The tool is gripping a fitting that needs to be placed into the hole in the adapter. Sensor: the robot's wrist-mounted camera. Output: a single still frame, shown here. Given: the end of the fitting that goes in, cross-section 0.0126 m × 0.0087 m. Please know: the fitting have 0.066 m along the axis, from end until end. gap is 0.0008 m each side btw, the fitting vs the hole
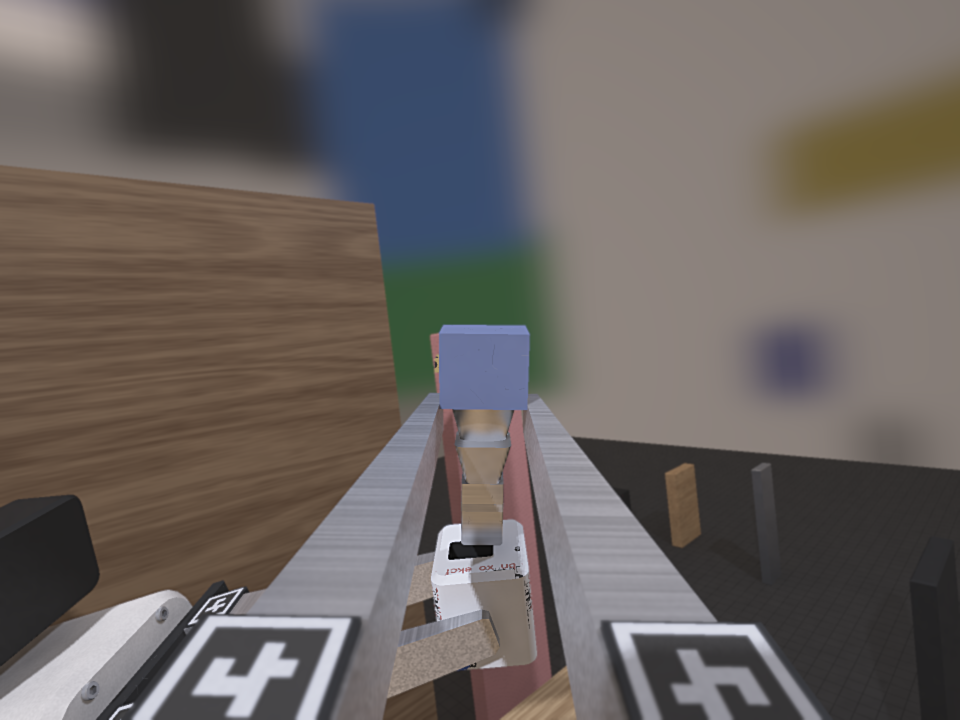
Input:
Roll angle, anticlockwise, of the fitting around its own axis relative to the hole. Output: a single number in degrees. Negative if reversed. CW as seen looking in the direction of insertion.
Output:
0
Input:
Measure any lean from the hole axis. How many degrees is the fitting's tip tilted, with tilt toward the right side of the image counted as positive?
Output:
-7°
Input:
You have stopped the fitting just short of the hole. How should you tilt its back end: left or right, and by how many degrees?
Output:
Left, 7°
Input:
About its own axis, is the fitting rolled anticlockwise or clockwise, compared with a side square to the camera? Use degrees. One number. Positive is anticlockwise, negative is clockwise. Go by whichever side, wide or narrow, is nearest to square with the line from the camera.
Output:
0
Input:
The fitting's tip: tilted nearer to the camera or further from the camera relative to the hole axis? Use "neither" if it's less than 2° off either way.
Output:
further
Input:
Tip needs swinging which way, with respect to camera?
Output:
Toward the camera.
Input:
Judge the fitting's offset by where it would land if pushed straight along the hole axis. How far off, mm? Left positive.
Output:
-3.8 mm
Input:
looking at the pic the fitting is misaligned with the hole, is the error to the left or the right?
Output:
to the right
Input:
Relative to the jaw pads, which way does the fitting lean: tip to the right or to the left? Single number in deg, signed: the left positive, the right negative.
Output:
0
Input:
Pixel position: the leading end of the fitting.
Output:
[481, 537]
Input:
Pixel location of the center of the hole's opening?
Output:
[470, 548]
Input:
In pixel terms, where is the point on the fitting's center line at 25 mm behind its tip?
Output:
[482, 463]
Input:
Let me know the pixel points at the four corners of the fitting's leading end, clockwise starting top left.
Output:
[463, 529], [500, 530], [501, 545], [462, 544]
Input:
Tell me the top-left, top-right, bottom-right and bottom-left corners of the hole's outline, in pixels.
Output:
[449, 542], [493, 538], [493, 556], [447, 560]
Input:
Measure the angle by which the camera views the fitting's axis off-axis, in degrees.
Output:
58
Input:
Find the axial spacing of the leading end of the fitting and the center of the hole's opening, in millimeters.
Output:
3.6
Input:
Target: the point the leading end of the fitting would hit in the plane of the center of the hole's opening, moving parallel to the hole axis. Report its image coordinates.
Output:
[483, 547]
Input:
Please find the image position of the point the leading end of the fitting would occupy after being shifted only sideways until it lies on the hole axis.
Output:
[469, 538]
